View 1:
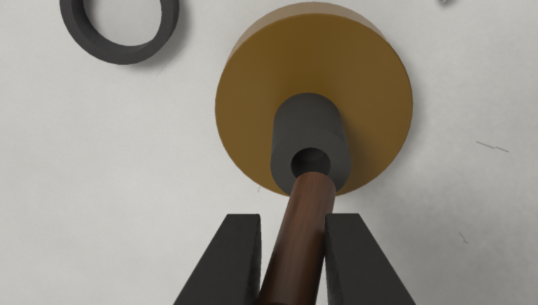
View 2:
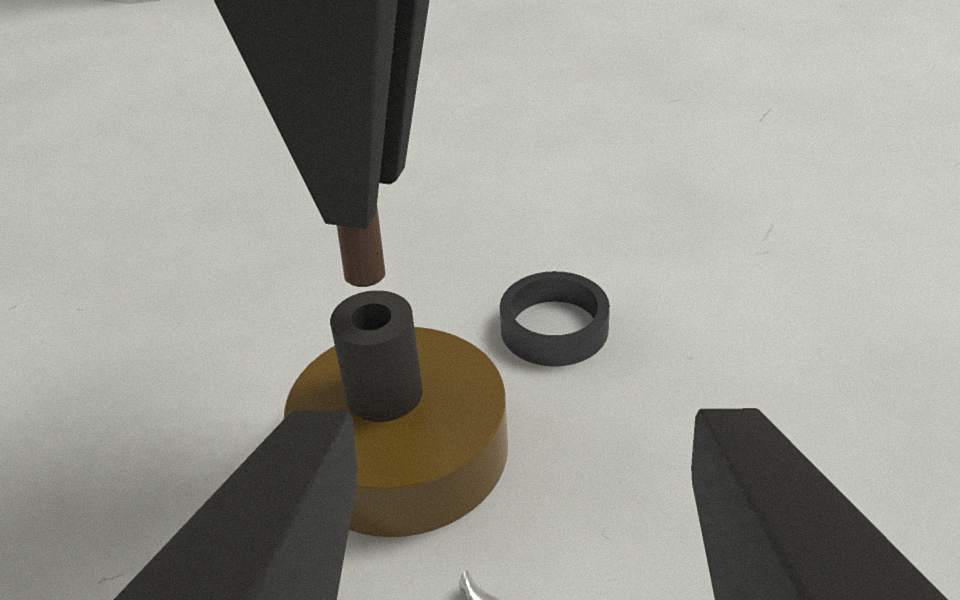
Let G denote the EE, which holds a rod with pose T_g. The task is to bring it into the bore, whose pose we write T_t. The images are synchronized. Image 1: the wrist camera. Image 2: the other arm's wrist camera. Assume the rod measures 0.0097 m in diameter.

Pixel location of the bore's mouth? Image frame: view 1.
(310, 165)
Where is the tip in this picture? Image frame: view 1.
(315, 188)
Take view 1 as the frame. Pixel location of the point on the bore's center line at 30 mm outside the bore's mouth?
(316, 233)
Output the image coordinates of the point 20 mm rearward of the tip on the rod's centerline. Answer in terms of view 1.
(301, 242)
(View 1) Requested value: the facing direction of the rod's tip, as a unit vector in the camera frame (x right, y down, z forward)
[0.21, -0.47, 0.86]
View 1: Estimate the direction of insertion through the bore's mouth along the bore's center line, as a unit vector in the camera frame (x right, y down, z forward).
[0.03, -0.42, 0.91]
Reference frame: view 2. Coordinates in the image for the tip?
(365, 278)
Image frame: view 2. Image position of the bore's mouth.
(371, 316)
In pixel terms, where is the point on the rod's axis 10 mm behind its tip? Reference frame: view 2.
(360, 240)
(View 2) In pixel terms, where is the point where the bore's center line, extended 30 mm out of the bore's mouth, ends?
(354, 216)
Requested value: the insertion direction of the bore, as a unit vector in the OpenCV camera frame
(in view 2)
[0.05, 0.76, 0.65]
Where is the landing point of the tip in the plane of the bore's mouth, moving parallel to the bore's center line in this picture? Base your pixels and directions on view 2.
(372, 318)
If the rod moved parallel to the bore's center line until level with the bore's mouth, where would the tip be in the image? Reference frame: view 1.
(312, 164)
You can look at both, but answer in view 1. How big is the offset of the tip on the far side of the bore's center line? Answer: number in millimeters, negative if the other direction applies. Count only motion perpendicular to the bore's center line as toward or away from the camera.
-0.4
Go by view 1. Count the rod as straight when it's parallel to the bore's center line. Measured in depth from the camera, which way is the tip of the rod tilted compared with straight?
Toward the camera
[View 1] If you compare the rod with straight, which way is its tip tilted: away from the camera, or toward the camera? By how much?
Toward the camera, 2.4 degrees
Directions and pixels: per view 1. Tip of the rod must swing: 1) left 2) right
1
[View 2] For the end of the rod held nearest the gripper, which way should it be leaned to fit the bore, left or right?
left
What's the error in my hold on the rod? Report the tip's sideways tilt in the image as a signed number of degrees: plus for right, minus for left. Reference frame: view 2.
-1.8°
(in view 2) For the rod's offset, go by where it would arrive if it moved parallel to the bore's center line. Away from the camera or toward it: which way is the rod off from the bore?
toward
